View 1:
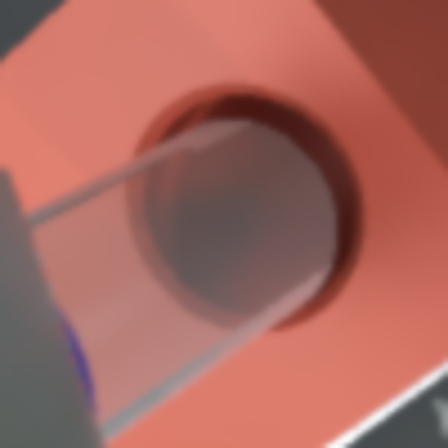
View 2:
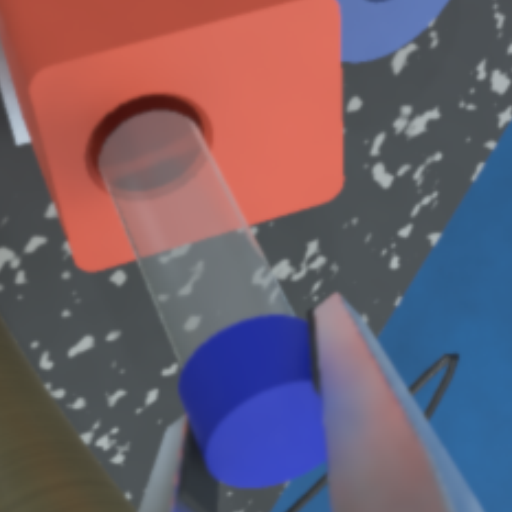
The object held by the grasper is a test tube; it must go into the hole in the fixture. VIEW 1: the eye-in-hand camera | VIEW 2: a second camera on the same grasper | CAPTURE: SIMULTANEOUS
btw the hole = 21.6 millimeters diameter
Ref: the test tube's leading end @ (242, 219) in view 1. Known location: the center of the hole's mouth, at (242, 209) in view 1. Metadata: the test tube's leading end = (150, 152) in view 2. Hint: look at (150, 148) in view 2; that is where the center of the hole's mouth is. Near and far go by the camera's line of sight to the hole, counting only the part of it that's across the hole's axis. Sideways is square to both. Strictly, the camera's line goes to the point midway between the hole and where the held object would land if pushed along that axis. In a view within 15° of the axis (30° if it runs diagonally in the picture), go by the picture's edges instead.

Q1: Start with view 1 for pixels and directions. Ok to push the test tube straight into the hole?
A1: Yes. It's lined up and straight, so guide it straight in.
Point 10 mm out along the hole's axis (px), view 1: (199, 234)
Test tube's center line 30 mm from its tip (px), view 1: (101, 304)
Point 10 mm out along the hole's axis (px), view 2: (165, 182)
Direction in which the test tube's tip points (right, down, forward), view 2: [-0.34, -0.70, 0.63]
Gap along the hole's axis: 2.1 mm
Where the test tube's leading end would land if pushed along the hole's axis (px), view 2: (147, 145)
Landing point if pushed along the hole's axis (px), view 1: (251, 214)
